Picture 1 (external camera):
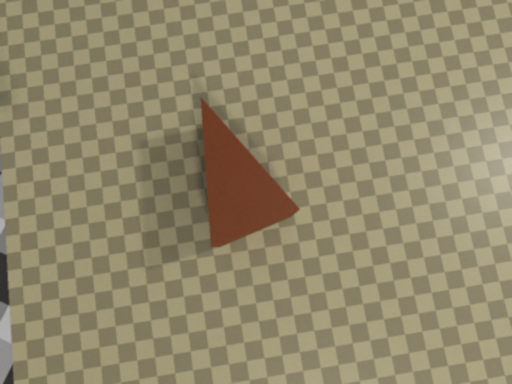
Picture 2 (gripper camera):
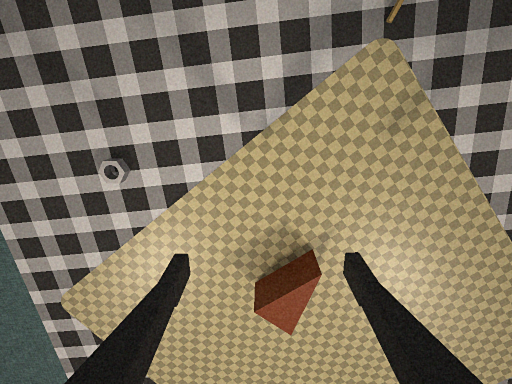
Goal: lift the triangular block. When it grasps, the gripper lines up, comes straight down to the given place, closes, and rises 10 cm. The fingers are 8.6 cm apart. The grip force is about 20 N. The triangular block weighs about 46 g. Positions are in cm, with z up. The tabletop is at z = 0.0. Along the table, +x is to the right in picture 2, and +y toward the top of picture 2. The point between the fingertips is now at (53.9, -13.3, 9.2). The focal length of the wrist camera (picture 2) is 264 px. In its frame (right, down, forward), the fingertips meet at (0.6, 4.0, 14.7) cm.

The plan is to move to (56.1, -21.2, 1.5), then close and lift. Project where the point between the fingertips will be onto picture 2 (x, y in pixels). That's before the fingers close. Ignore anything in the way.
(286, 291)

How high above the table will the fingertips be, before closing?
1.5 cm

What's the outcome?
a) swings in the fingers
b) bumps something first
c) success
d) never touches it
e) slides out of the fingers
c

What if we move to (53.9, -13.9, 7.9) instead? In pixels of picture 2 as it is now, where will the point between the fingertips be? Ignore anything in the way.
(265, 259)

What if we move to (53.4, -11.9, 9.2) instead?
(257, 241)
